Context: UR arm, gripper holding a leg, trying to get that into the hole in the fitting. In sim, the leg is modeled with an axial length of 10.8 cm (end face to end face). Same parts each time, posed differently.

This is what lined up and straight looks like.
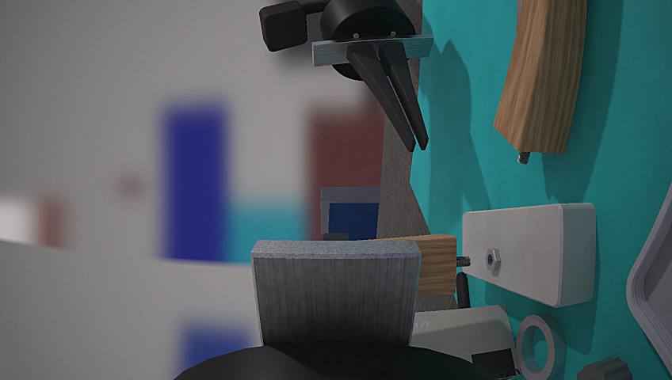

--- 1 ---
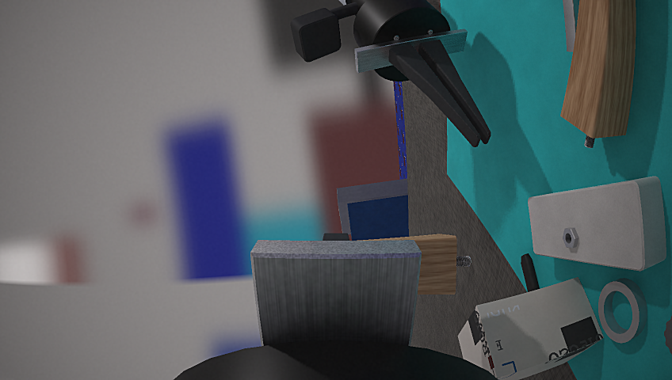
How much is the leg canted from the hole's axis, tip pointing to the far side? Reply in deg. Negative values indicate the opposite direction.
4
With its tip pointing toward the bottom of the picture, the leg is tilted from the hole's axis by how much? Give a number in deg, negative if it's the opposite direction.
7
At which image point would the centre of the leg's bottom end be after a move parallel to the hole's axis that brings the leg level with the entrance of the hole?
(567, 238)
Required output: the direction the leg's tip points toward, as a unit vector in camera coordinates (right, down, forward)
[1.00, 0.00, 0.00]
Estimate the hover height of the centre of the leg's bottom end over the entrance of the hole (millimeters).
69.0 mm

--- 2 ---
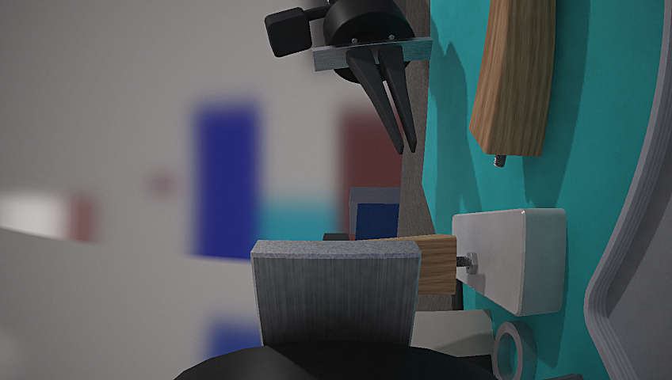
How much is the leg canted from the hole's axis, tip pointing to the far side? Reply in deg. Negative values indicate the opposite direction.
5
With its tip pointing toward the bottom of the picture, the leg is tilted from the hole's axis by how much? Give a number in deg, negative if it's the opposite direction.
-2
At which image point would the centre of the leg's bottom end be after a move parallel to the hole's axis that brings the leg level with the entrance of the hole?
(469, 261)
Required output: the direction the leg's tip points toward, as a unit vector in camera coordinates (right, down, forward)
[1.00, 0.00, 0.00]
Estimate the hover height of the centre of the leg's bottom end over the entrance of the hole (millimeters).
0.4 mm

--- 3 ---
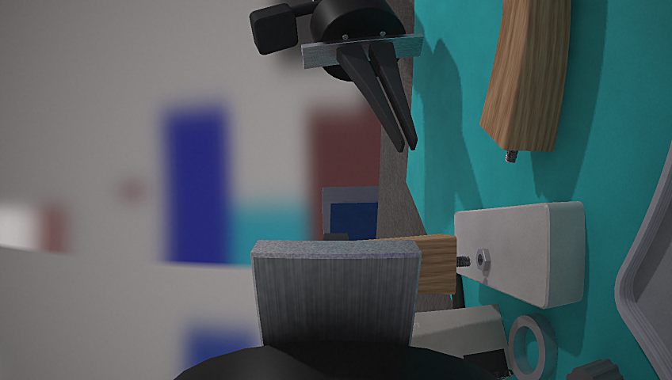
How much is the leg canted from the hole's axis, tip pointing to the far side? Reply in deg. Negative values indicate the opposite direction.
1
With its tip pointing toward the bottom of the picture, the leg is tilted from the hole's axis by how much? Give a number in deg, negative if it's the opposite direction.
1
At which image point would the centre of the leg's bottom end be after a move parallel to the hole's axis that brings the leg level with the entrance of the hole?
(480, 260)
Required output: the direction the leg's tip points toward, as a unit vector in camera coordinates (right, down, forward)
[1.00, 0.00, 0.00]
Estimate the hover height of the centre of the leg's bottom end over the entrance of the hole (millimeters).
6.9 mm

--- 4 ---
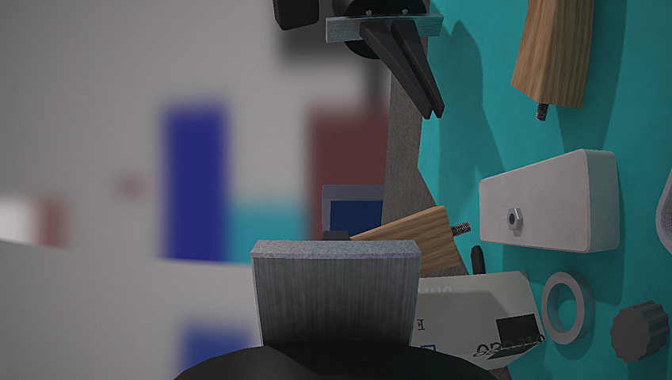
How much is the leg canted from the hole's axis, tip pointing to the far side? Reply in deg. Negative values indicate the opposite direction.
-6
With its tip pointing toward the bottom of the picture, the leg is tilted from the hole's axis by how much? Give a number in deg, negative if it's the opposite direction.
-16
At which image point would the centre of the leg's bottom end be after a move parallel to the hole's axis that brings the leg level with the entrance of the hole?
(514, 224)
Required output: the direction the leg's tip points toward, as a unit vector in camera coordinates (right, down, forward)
[0.96, -0.28, -0.08]
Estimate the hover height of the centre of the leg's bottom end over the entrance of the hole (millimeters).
28.3 mm

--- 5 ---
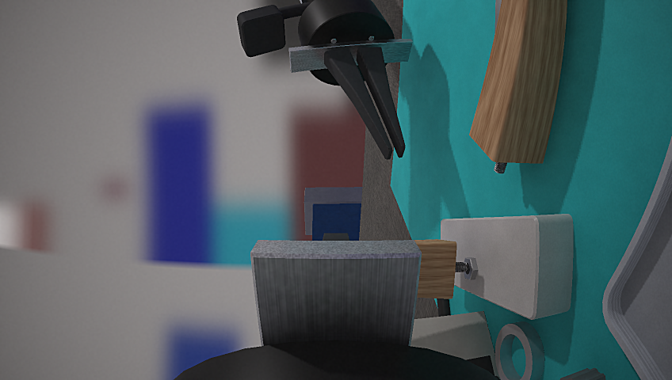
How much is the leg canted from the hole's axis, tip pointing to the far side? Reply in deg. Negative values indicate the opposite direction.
2
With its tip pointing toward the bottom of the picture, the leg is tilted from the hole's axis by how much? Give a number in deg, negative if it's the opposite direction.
4
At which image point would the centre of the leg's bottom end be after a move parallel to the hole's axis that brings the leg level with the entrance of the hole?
(465, 267)
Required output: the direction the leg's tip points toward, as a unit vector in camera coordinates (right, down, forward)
[1.00, 0.06, 0.07]
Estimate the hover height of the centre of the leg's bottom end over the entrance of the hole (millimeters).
0.3 mm

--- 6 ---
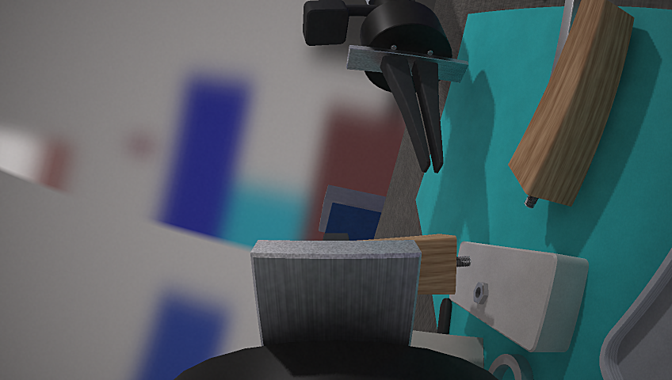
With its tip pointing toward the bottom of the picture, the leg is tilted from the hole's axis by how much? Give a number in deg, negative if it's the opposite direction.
-12
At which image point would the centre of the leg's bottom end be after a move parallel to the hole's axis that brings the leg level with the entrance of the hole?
(487, 264)
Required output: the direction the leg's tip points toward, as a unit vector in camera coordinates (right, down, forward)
[1.00, 0.00, 0.00]
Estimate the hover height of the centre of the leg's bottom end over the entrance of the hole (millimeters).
11.7 mm

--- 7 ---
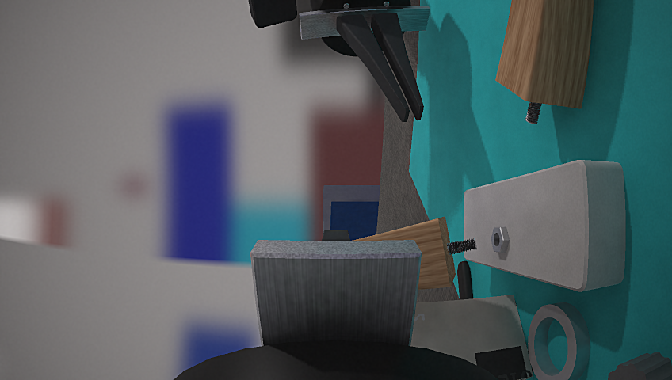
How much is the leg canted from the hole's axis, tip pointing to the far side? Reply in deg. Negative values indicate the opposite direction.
-25
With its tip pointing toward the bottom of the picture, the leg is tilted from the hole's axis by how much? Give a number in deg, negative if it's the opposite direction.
-9
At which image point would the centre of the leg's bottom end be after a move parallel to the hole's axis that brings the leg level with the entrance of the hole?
(499, 242)
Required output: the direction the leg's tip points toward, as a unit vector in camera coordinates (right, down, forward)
[0.89, -0.22, -0.40]
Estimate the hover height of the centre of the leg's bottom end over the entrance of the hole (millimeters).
12.4 mm
